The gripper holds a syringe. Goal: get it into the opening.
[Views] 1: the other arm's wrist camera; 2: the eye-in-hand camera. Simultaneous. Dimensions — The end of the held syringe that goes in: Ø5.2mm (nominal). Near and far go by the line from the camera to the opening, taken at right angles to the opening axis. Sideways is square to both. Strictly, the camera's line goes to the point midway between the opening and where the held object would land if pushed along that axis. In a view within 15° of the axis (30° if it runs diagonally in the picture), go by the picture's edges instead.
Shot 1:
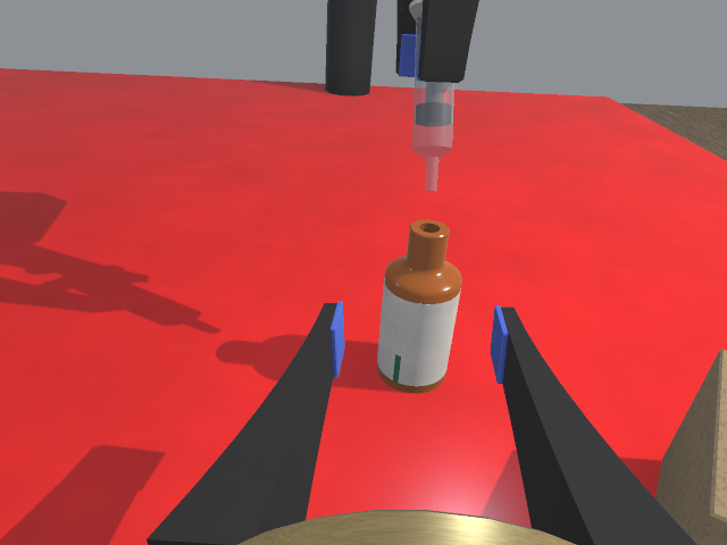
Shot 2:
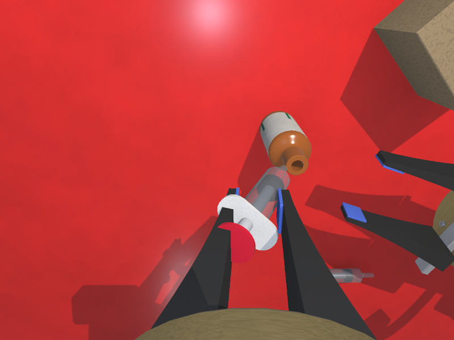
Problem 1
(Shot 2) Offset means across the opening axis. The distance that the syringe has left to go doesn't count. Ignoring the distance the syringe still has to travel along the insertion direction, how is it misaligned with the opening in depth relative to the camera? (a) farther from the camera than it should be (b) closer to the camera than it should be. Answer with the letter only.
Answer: b

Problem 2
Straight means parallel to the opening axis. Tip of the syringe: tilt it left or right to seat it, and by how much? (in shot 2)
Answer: Left by 21°

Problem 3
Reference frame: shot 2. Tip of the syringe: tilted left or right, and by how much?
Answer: Right by 21°

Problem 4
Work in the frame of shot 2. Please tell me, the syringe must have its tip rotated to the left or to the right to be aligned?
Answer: To the left.

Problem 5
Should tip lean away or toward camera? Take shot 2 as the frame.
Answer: toward

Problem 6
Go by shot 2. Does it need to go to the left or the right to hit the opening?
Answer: right

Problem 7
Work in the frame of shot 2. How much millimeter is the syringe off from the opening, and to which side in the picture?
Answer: 8.0 mm to the left

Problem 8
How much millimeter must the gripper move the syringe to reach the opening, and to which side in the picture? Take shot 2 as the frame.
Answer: 8.0 mm to the right
